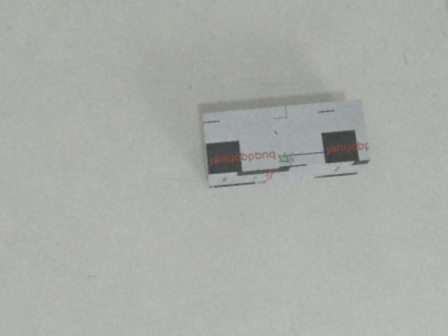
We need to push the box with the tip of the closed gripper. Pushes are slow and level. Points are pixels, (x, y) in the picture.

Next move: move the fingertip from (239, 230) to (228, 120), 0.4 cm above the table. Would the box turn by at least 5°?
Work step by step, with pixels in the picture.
In the picture, it goes mostly up.
The center of mass is at (282, 145). Projected to the push's height, it's at (280, 151).
The push's line passes left of the center of mass.
Pushing up, left of the center of mass, turns it clockwise.
Answer: Yes.
